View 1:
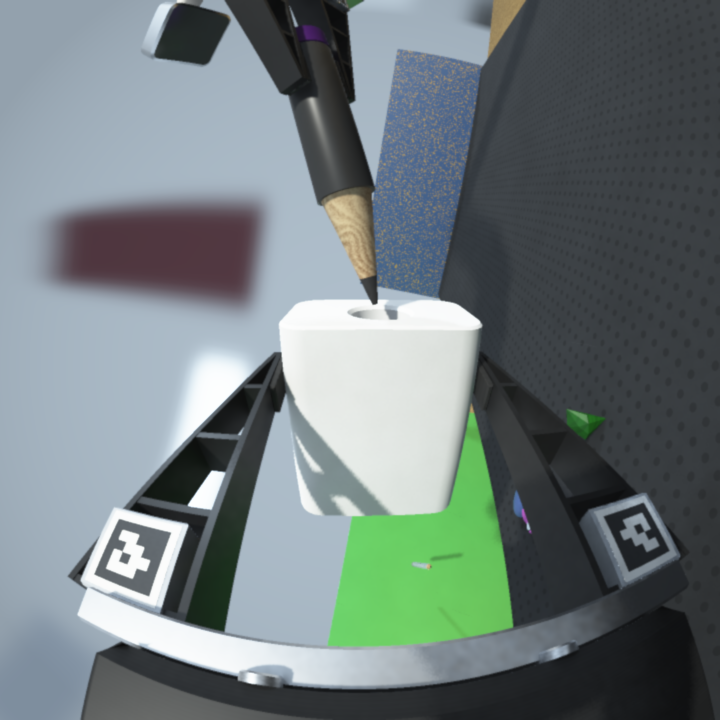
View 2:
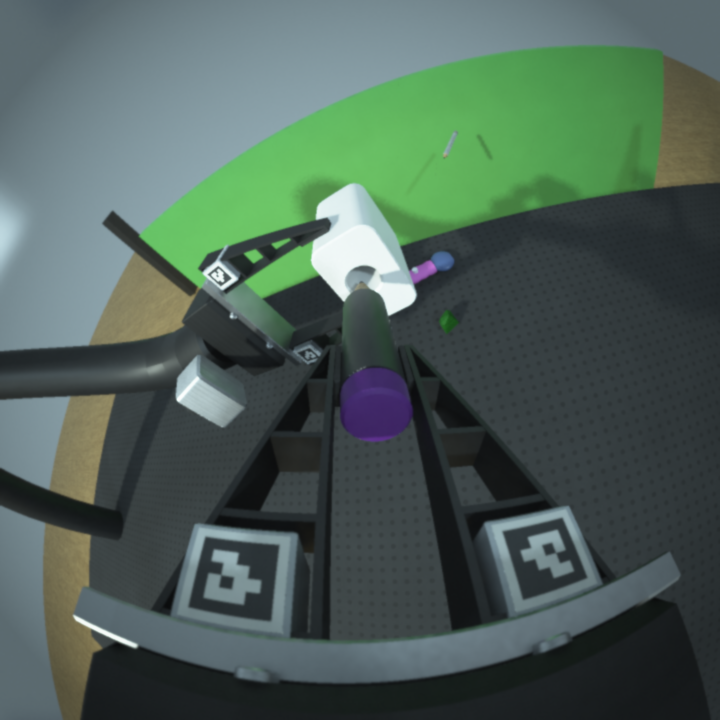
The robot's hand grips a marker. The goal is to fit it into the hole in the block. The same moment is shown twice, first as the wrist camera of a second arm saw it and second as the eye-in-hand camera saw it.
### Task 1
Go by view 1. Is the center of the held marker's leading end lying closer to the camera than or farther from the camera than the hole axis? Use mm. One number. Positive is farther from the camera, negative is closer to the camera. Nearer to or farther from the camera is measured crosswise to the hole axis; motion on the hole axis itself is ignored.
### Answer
-1
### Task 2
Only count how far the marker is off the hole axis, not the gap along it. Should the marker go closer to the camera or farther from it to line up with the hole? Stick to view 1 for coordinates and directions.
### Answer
Farther
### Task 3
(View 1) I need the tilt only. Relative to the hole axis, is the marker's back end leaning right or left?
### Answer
Left
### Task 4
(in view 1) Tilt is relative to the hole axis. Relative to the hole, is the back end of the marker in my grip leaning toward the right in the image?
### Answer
No
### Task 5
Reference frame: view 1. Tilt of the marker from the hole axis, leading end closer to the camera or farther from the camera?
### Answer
Closer
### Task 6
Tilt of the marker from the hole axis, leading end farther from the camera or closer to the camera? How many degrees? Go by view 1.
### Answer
Closer, 6°
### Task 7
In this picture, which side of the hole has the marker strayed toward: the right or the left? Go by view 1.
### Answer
It has strayed toward the left.
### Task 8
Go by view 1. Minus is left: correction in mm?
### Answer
2 mm
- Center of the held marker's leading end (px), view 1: [375, 304]
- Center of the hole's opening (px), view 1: [380, 311]
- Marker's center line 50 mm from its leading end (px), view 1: [332, 147]
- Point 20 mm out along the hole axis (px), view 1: [381, 244]
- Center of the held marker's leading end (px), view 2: [361, 282]
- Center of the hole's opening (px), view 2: [364, 281]
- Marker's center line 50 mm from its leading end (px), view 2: [366, 326]
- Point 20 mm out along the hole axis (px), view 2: [367, 305]
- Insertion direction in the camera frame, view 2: [-0.07, -0.75, 0.65]
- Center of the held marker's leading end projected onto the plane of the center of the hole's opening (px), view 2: [361, 279]
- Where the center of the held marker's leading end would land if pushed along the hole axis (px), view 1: [375, 312]
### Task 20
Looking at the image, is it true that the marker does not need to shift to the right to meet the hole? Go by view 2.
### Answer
No
